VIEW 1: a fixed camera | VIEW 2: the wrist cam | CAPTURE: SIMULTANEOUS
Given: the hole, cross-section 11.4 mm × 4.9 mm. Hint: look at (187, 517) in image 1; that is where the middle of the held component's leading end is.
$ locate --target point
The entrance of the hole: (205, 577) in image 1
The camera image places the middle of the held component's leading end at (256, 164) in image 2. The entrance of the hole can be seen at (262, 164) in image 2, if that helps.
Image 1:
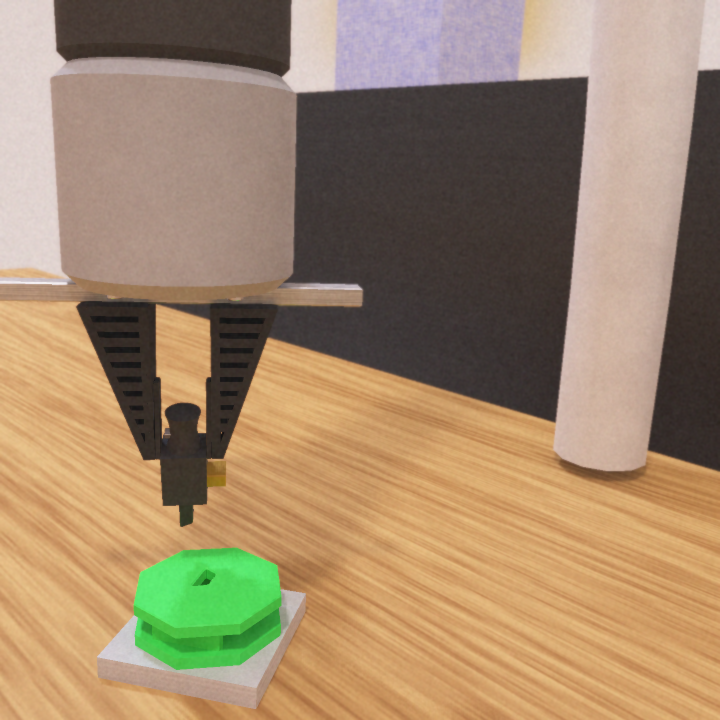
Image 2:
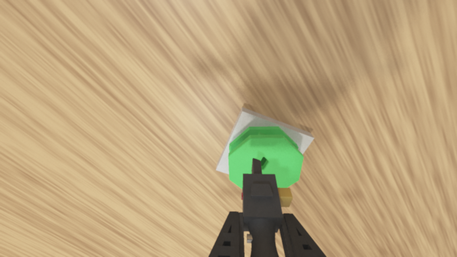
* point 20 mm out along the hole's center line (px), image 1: (204, 524)
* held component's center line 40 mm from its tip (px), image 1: (183, 422)
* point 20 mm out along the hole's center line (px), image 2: (267, 188)
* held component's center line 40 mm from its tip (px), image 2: (264, 252)
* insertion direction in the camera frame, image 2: [0.05, -0.46, 0.88]
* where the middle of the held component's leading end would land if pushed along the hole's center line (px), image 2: (253, 147)
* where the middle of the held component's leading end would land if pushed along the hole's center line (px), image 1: (187, 558)
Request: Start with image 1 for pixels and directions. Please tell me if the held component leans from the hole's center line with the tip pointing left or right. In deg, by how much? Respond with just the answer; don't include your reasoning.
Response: right, 1°
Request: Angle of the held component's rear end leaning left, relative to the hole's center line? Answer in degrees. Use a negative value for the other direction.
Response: 1
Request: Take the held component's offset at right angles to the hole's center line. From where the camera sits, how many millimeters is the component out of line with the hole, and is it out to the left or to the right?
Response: 6.0 mm, to the left
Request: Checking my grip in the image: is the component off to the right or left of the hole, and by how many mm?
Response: Left, 6.0 mm
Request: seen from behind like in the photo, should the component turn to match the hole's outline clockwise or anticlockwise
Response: clockwise
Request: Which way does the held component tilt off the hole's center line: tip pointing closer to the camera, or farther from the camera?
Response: farther
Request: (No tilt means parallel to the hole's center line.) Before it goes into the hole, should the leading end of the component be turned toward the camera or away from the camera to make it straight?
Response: toward
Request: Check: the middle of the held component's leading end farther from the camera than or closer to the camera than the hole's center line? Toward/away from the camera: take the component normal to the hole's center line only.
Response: farther
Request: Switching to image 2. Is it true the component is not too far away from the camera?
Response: Yes
